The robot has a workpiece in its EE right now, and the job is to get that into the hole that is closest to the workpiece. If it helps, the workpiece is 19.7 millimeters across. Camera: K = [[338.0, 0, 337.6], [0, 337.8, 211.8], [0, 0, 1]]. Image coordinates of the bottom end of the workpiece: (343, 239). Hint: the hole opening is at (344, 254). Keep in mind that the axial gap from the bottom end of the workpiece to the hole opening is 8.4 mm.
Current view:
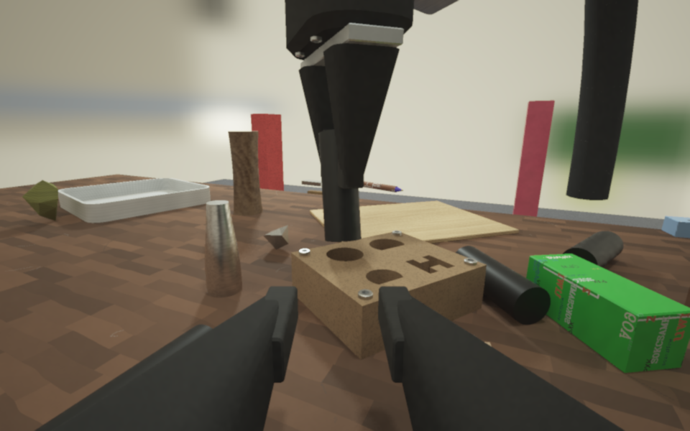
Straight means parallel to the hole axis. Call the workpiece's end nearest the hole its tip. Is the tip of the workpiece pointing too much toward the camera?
Yes

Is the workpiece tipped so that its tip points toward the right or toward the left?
Its tip points toward the right.

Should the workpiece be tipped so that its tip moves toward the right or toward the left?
Its tip should move toward the left.

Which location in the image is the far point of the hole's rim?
(344, 247)

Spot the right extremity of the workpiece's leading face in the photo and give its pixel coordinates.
(361, 238)

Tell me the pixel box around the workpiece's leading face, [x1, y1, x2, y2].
[325, 236, 361, 242]

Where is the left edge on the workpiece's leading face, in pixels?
(324, 240)

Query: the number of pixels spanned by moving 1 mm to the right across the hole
1.8

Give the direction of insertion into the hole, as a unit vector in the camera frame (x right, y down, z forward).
[0.00, 0.97, 0.25]

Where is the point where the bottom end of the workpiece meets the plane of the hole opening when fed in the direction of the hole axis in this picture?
(343, 253)

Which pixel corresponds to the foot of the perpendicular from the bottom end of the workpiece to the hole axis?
(345, 239)
